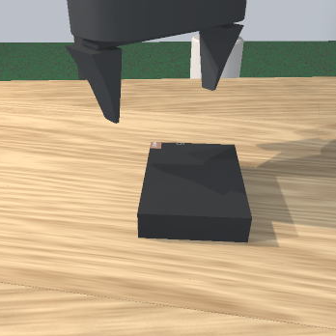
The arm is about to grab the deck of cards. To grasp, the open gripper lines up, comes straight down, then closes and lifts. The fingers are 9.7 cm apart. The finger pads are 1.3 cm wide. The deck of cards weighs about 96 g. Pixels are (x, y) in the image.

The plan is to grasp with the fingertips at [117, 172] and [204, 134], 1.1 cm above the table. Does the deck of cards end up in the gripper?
No.
